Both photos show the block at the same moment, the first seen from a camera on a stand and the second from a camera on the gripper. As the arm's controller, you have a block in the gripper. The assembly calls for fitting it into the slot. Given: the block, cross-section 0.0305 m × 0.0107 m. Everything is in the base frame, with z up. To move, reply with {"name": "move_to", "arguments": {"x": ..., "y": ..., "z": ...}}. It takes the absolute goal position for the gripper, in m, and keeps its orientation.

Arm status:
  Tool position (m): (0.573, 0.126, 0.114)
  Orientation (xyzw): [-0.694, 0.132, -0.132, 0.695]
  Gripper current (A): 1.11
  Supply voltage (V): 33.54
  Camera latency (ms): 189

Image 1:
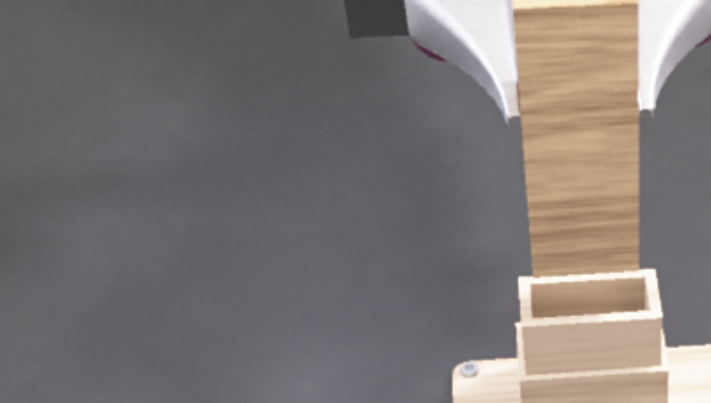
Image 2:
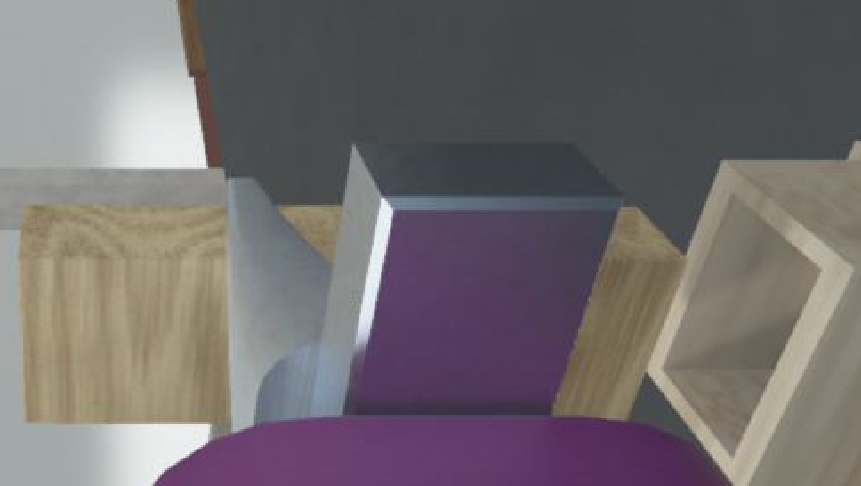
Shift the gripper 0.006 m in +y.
{"name": "move_to", "arguments": {"x": 0.573, "y": 0.132, "z": 0.114}}

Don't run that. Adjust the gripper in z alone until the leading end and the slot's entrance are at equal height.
{"name": "move_to", "arguments": {"x": 0.573, "y": 0.126, "z": 0.100}}
